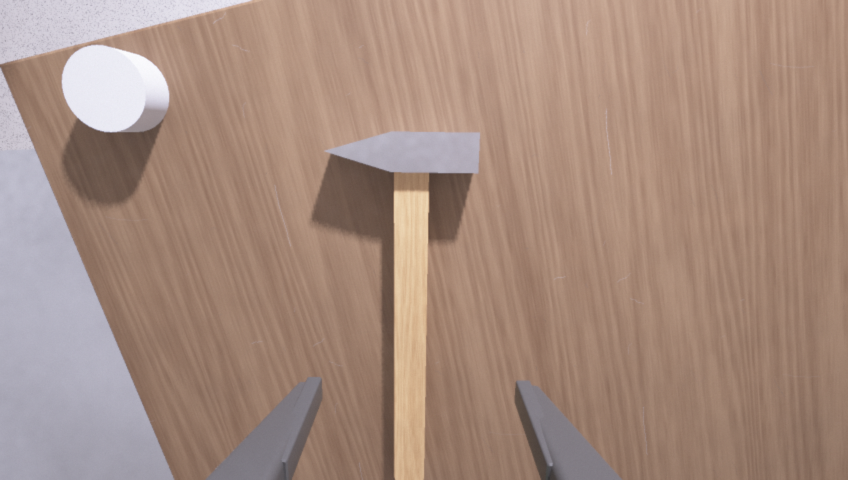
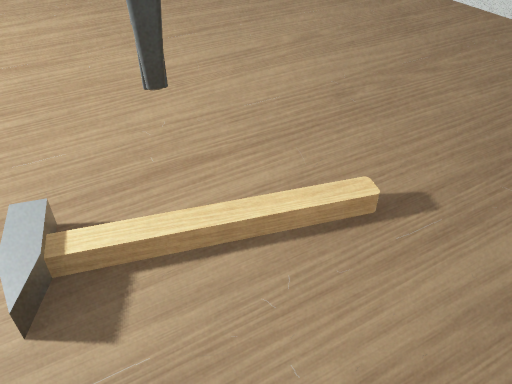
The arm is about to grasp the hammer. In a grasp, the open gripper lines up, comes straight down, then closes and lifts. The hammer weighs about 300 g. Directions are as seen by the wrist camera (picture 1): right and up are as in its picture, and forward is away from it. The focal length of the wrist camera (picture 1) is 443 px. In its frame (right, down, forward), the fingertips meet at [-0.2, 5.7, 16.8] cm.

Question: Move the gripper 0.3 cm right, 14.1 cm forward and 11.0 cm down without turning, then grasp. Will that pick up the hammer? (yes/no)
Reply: no

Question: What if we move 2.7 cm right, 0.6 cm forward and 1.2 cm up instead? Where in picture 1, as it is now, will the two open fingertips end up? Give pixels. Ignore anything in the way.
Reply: [394, 352] and [580, 355]

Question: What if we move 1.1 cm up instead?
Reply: [322, 360] and [514, 363]

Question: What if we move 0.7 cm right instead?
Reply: [341, 388] and [533, 391]
